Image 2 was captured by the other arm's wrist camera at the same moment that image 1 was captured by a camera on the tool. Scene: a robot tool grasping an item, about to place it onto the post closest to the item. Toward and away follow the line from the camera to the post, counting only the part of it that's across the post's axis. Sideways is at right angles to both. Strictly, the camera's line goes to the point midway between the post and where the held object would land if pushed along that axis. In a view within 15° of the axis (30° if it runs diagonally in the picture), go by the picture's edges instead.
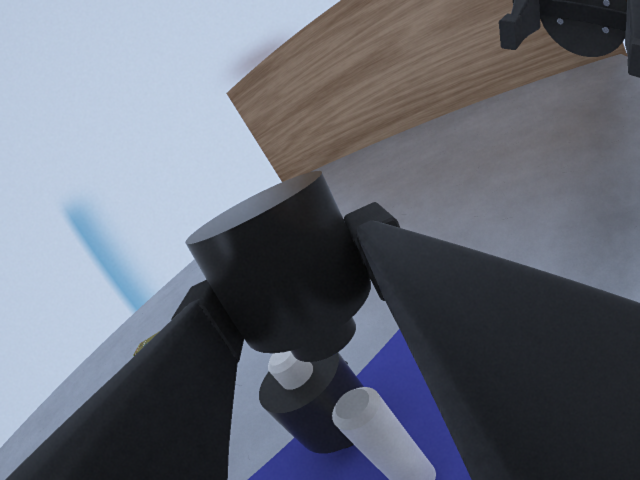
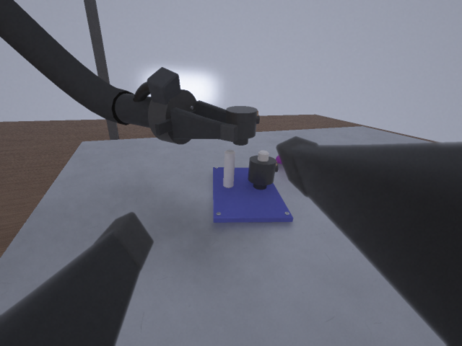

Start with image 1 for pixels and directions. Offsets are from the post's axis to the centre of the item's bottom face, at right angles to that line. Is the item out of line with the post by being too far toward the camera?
No
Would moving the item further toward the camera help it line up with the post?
Yes
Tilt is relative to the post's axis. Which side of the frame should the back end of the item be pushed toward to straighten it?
Left
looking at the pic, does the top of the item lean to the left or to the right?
right
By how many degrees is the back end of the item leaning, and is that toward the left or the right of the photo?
6°, toward the right.
